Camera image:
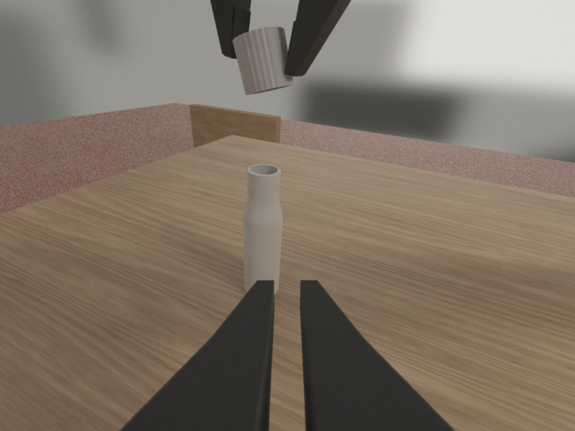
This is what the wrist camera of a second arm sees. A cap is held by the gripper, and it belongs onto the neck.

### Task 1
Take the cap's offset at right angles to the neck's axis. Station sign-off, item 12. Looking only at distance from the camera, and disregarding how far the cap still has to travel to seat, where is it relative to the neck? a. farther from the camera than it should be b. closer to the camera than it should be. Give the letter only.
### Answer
a
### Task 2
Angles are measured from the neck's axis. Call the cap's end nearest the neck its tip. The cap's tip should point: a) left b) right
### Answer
a
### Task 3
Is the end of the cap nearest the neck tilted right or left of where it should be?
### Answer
right
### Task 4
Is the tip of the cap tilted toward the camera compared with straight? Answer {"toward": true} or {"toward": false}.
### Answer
{"toward": true}
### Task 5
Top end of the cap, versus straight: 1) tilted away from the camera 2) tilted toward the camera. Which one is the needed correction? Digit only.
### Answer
2
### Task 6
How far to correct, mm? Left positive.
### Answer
2 mm
